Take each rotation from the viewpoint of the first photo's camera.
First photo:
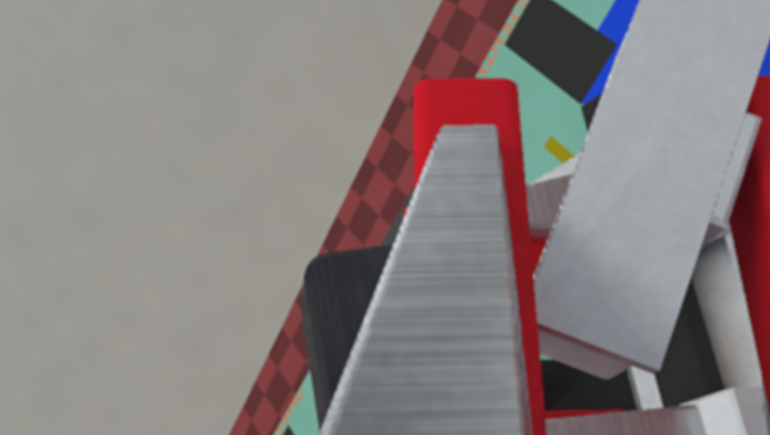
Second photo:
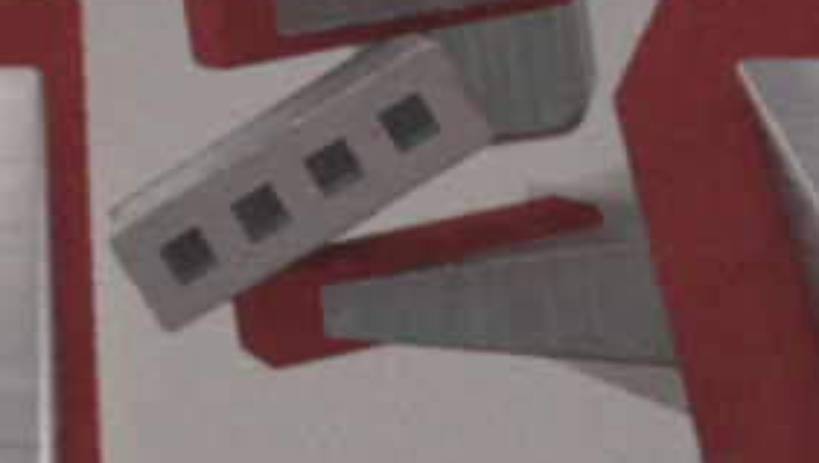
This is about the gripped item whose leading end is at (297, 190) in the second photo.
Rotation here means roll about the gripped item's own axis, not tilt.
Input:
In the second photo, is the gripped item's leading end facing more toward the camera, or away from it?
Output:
toward
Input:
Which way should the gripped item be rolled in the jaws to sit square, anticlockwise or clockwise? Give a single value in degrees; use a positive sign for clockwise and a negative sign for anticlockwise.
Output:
-23
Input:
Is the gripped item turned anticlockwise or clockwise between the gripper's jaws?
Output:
clockwise
